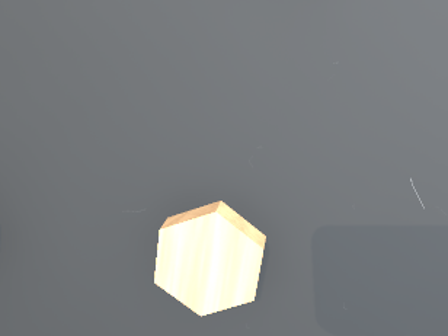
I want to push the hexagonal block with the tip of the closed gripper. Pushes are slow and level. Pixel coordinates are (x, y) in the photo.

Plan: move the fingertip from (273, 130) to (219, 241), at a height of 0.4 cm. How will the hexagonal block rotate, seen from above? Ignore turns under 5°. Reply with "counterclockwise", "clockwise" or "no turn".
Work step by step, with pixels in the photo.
In the photo, it goes mostly down.
The center of mass is at (210, 259).
The push's line passes through the center of mass.
Pushing down, through the center of mass, slides it with almost no turn.
Answer: no turn
